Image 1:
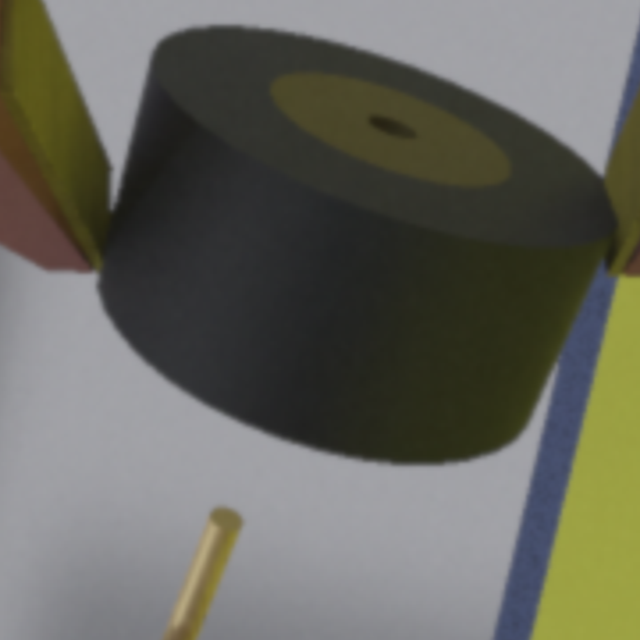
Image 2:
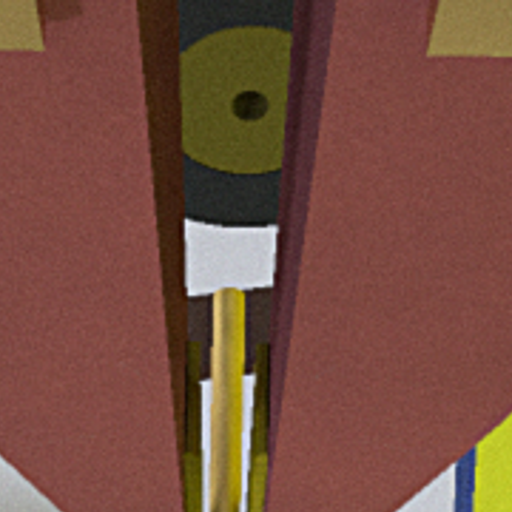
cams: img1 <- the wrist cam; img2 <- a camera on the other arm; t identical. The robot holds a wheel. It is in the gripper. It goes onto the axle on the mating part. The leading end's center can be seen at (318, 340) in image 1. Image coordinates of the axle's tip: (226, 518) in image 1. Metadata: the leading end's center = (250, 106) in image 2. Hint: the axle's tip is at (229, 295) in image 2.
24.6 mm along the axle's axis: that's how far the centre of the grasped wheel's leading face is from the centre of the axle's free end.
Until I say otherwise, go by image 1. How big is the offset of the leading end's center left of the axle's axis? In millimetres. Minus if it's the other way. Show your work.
Leading end at (318, 340), axle at (226, 518)
Gap along the axis ≈ 24.6 mm
Pushed straight on, it lands at (244, 523)
Its miss has a component of 18.5 px right
Scale that way ≈ 9.52 px/mm
Offset = 18.5 / 9.52 = 1.9 mm
Final answer: -1.9

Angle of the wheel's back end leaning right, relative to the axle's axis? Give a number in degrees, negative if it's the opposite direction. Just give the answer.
-2

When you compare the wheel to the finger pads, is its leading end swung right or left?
Left

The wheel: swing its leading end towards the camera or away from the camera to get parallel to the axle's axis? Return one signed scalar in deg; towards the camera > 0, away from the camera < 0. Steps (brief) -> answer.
If it were straight, the wheel would be seen about 58° from end-on
It's seen about 65° from end-on
Its back end leans 65 - 58 = 7° away from the camera, so its leading end points towards the camera
Final answer: -7
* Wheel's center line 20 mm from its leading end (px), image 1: (386, 144)
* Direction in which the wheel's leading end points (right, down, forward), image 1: [-0.31, 0.79, 0.52]
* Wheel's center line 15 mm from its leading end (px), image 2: (249, 8)
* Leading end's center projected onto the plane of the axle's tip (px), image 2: (246, 295)
